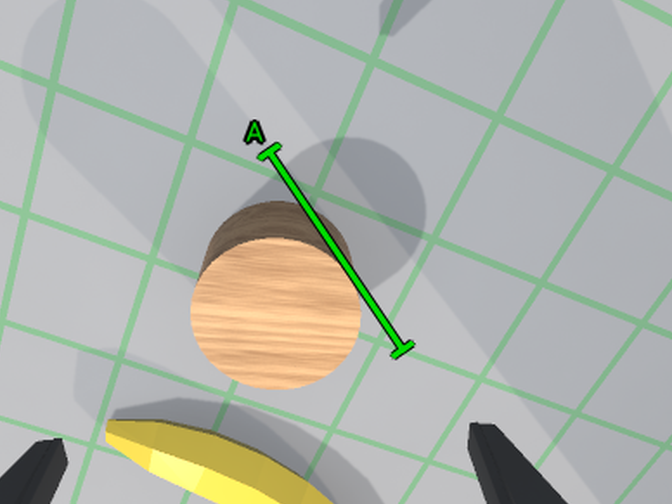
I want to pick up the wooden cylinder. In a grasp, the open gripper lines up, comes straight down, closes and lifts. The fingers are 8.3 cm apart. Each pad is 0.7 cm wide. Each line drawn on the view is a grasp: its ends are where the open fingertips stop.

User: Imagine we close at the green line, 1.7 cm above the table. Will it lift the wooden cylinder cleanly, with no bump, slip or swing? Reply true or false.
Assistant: false
